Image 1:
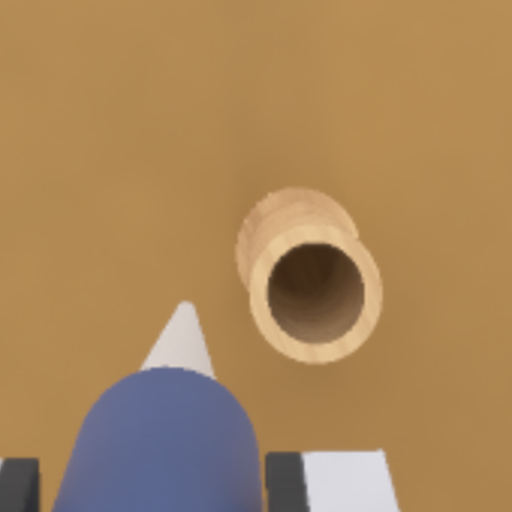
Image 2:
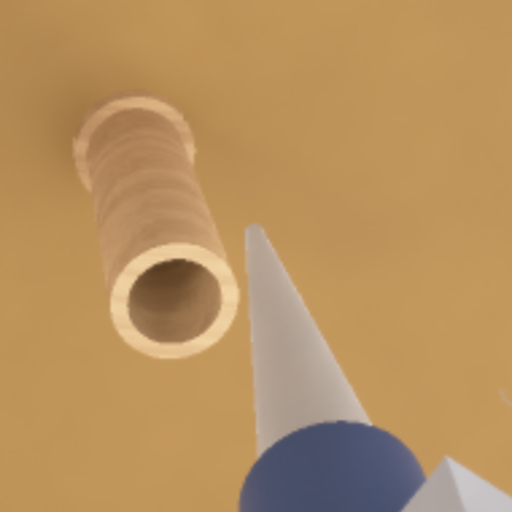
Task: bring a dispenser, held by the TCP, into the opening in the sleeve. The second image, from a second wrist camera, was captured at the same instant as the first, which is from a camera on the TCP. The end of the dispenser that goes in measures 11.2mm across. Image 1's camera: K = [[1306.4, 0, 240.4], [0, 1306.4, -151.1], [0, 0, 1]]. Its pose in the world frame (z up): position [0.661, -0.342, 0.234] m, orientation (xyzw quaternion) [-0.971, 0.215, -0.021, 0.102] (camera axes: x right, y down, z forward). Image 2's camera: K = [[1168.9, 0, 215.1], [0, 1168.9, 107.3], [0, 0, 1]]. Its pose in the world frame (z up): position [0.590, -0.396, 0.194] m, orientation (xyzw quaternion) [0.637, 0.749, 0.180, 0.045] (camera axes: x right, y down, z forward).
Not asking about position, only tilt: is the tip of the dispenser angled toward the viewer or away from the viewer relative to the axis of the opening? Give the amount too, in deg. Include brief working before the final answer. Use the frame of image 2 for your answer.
If it were straight, the dispenser would be seen about 28° from end-on
It's seen about 24° from end-on
Its rear end leans 28 - 24 = 4° toward the viewer, so its tip points away from the viewer
Final answer: 4° away
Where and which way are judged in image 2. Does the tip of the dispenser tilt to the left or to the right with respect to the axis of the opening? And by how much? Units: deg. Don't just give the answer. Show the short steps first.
Tip at (253, 232)
50 mm back along its center line: (325, 475)
If it were straight, that would be at (370, 491)
The difference has a component of 38.4 px to the left
At about 12.22 px/mm, that's 38.4 / 12.22 = 3.1 mm
Its rear end leans asin(3.1 / 50) = 4° that way, so its tip points to the right
Final answer: 4° right
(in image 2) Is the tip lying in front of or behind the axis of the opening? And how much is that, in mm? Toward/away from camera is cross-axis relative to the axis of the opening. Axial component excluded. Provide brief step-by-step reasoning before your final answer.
Tip at (253, 232), opening at (174, 302)
Gap along the axis ≈ 9.3 mm
Pushed straight in, it lands at (240, 202)
Its miss has a component of 72.4 px toward the viewer
Scale that way ≈ 6.81 px/mm
Offset = 72.4 / 6.81 = 10.6 mm
Final answer: 10.6 mm in front
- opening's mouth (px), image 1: (315, 292)
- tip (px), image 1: (185, 311)
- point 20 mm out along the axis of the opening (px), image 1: (325, 314)
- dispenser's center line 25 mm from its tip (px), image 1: (178, 366)
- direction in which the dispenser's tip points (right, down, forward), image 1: [-0.01, 0.12, 0.99]
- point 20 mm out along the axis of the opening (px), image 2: (197, 384)
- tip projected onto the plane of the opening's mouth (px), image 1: (189, 301)
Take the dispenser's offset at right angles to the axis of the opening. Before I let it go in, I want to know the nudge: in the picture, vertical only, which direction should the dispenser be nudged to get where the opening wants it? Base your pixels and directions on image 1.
Up
